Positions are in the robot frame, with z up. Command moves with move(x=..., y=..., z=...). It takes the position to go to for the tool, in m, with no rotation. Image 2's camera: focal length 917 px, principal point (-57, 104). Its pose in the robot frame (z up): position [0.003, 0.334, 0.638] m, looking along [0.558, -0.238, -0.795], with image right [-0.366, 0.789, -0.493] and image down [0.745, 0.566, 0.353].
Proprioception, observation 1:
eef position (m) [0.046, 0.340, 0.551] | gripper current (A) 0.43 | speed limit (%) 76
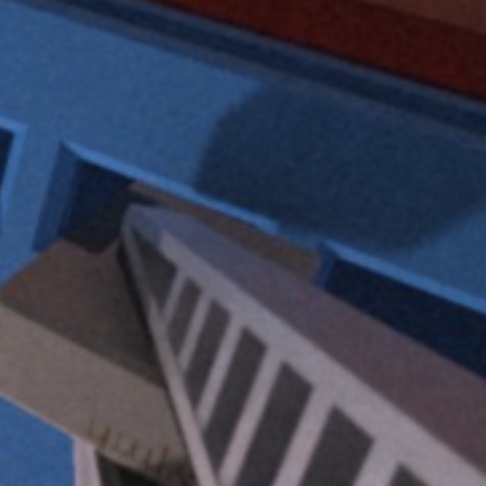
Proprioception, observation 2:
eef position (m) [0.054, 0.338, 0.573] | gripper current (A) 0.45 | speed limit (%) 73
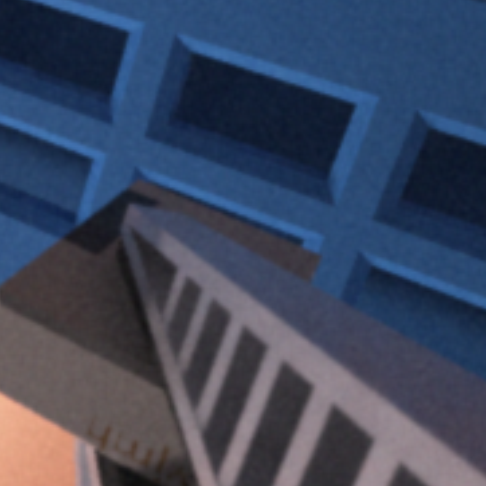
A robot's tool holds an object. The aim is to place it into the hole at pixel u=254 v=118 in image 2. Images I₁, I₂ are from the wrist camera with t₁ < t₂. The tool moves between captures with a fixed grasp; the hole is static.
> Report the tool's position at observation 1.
[0.046, 0.340, 0.551]
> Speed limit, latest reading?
73%
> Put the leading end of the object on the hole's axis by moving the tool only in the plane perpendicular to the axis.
move(x=0.047, y=0.333, z=0.572)
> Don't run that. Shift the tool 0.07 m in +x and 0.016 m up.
move(x=0.124, y=0.338, z=0.589)
